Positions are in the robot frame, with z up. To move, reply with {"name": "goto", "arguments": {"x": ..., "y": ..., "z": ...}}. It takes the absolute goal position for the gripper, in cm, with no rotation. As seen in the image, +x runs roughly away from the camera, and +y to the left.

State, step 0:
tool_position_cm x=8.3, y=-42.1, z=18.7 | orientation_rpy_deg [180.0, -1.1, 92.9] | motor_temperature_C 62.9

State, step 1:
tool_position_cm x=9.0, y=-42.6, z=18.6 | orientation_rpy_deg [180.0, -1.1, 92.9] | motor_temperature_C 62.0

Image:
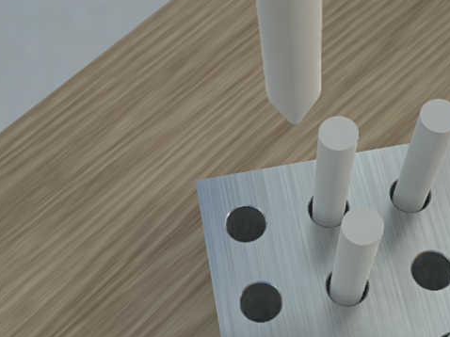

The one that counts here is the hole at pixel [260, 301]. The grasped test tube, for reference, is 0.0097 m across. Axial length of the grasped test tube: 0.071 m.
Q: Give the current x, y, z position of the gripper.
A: x=9.0, y=-42.6, z=18.6
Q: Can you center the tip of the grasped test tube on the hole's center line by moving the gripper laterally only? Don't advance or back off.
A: {"name": "goto", "arguments": {"x": 7.6, "y": -41.8, "z": 18.6}}
